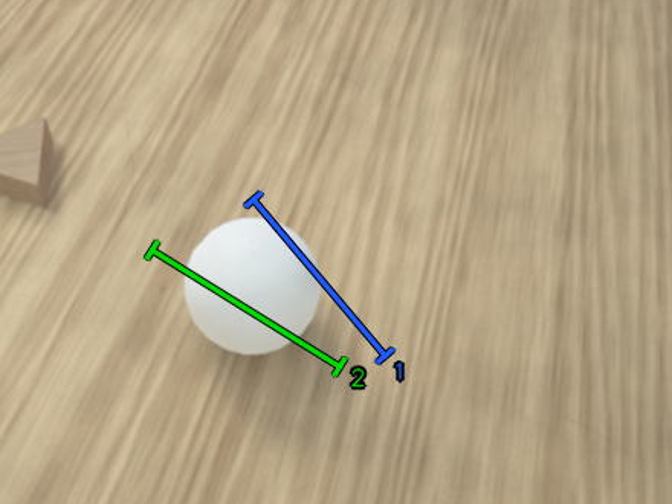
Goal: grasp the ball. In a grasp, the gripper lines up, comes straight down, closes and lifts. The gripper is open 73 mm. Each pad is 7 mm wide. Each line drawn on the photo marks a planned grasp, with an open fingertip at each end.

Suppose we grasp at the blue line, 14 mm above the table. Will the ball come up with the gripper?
No
